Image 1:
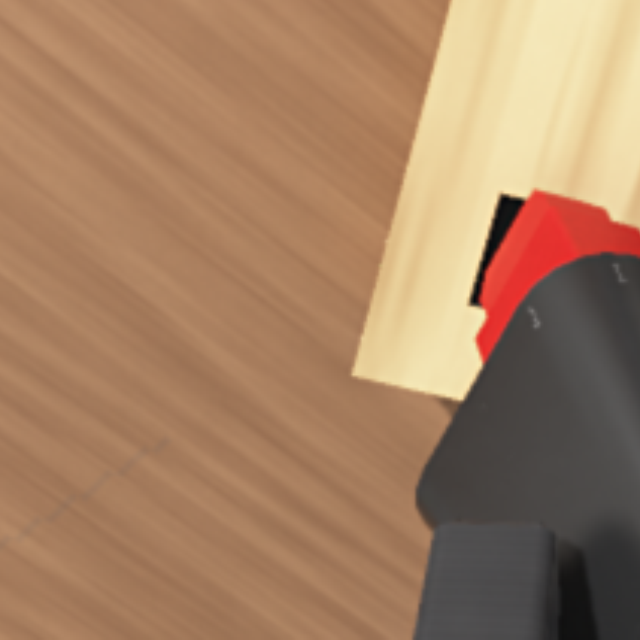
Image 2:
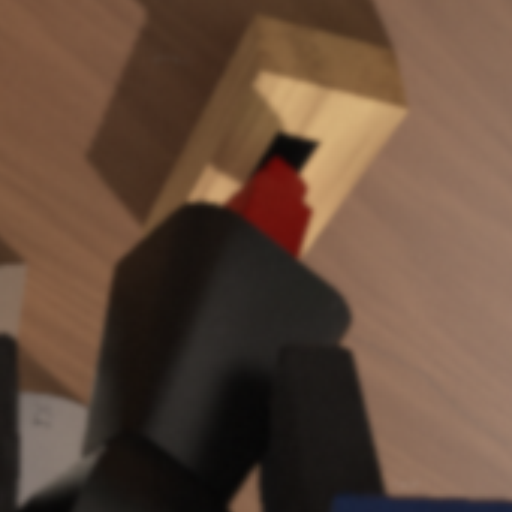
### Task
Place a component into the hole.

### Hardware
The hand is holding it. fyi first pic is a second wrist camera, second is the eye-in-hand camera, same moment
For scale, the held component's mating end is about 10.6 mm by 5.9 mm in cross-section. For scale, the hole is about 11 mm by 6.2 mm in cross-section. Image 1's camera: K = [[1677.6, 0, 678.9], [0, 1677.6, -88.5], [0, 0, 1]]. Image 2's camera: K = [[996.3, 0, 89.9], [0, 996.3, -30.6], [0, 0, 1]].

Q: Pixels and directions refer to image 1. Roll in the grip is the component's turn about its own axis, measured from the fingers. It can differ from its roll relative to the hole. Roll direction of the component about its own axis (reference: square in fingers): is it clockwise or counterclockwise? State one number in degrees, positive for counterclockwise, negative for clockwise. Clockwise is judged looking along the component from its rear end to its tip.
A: -29
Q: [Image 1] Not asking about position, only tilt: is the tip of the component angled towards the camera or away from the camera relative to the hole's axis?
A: Towards
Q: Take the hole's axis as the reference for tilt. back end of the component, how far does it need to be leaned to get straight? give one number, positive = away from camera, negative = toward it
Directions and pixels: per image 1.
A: -4°
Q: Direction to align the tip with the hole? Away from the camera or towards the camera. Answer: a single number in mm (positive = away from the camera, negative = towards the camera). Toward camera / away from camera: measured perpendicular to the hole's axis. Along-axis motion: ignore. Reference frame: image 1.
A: 3
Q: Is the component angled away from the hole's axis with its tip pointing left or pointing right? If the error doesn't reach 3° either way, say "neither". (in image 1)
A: Left
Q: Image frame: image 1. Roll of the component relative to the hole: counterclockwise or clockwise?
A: Clockwise
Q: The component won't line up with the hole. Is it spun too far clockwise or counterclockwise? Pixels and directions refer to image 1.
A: It's spun 13° too far clockwise.
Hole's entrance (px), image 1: [520, 258]
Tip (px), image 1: [534, 236]
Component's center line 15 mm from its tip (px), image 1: [593, 360]
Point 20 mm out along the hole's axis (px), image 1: [500, 418]
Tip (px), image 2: [271, 182]
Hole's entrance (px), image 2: [283, 161]
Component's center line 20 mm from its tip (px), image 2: [227, 292]
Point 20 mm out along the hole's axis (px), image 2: [296, 294]
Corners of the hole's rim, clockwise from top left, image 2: [277, 130], [322, 141], [288, 191], [246, 181]
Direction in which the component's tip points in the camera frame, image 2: [0.40, -0.49, 0.77]
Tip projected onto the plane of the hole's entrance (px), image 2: [271, 175]
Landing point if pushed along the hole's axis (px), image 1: [535, 227]
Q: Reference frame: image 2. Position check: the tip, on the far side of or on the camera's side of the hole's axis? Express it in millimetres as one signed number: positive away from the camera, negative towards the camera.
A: 3
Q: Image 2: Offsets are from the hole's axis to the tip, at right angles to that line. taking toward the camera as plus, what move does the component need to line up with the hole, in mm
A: +3 mm
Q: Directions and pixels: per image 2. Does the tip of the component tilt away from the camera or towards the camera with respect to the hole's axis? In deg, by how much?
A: 10° away
